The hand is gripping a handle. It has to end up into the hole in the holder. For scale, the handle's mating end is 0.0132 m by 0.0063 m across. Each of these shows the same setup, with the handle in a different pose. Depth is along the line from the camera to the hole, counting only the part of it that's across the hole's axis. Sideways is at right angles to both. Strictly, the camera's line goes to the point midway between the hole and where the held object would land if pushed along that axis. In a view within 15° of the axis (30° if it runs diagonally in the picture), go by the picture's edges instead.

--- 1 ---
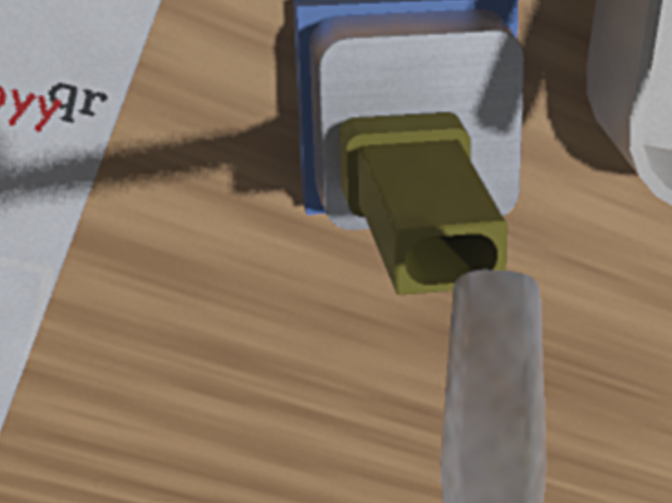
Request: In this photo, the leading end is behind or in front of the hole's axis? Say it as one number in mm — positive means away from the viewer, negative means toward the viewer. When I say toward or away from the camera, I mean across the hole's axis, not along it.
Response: -4
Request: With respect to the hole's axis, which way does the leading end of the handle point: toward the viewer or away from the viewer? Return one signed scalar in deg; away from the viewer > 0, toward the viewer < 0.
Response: 9
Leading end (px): (496, 282)
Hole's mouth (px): (451, 259)
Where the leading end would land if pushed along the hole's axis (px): (466, 224)

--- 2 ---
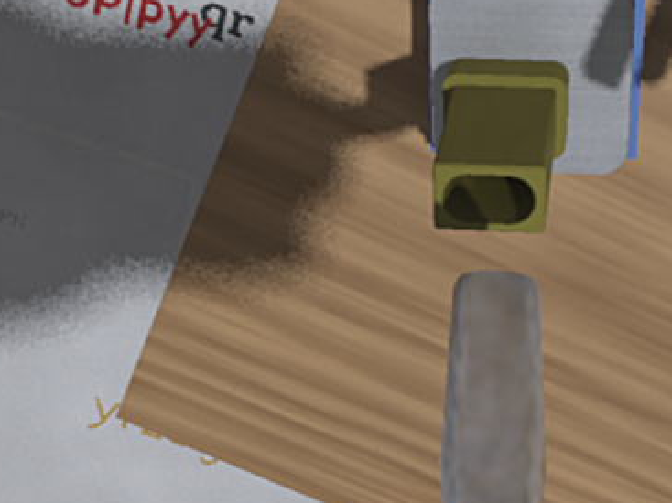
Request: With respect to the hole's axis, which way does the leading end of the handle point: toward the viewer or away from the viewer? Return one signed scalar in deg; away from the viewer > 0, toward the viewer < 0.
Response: 5
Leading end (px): (496, 282)
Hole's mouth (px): (488, 199)
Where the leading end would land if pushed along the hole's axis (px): (509, 202)

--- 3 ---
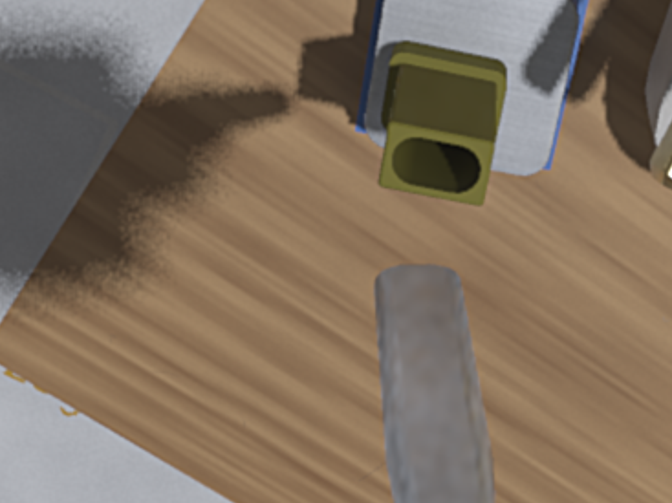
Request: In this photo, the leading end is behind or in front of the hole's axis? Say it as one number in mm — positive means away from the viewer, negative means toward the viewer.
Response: 2
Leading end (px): (416, 275)
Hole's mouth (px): (436, 165)
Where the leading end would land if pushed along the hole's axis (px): (428, 177)

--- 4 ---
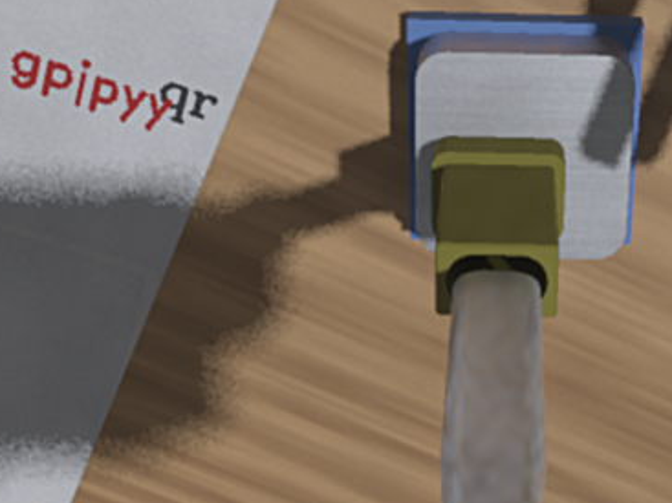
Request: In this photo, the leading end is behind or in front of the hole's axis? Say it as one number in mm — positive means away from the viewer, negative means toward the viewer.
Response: 0
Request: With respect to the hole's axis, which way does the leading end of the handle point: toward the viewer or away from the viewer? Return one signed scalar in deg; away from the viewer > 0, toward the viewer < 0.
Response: 0
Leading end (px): (496, 282)
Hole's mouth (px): (496, 281)
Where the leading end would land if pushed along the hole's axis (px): (496, 281)
